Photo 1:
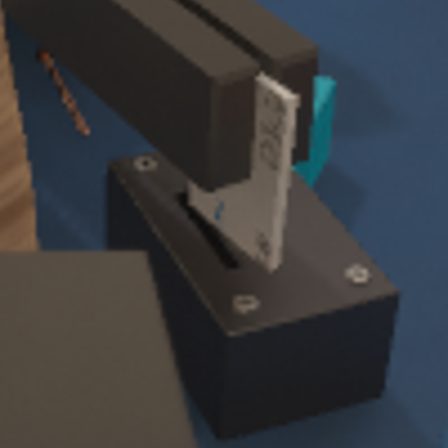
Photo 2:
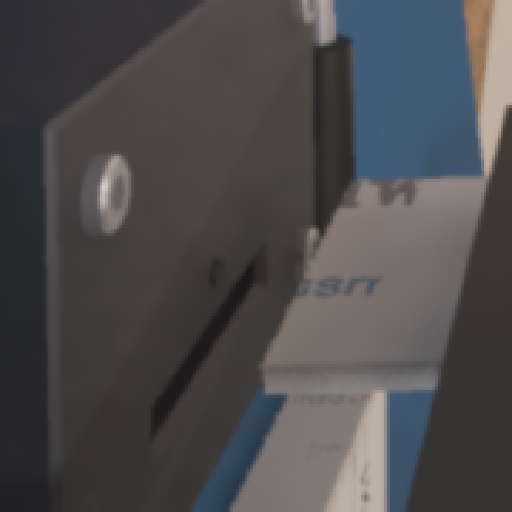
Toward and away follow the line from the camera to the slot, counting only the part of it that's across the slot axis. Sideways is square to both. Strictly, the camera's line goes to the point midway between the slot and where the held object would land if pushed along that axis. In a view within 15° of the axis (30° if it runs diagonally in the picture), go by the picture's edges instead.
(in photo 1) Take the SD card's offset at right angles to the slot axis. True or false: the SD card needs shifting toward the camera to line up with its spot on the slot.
False
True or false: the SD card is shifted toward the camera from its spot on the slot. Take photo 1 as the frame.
True
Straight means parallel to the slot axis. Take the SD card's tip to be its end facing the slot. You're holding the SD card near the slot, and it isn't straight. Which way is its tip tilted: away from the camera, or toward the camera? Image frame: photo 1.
toward
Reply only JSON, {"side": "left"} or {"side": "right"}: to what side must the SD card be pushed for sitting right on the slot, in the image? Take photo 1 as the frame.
{"side": "left"}
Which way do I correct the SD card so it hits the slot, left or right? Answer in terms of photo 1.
left
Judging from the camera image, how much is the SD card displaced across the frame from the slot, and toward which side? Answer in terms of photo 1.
4.6 mm toward the right
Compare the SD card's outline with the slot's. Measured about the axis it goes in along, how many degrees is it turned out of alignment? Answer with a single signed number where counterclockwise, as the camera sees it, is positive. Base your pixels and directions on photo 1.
+9.0 degrees
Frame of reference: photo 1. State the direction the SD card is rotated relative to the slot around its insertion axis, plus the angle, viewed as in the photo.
counterclockwise, 9.0°
